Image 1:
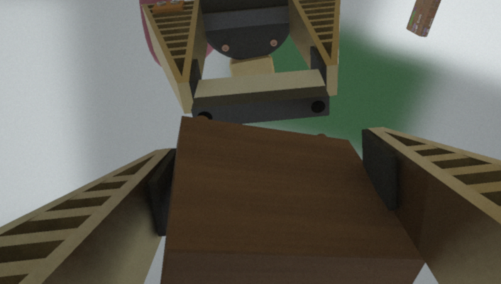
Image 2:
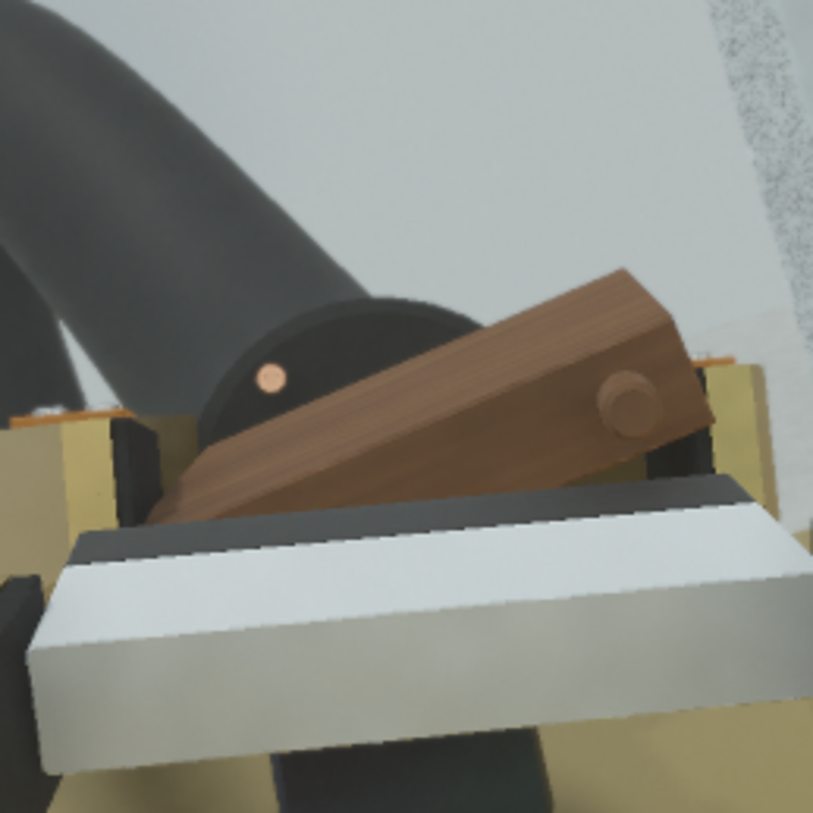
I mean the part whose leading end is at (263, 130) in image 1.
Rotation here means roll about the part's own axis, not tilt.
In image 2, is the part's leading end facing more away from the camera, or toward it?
toward
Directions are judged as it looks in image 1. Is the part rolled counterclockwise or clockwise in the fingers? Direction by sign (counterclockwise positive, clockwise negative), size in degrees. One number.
-20
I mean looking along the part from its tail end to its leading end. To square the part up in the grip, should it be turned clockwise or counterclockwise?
counterclockwise
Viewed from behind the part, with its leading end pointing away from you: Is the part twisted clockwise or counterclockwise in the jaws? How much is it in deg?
clockwise, 20°
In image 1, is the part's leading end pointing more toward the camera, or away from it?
away
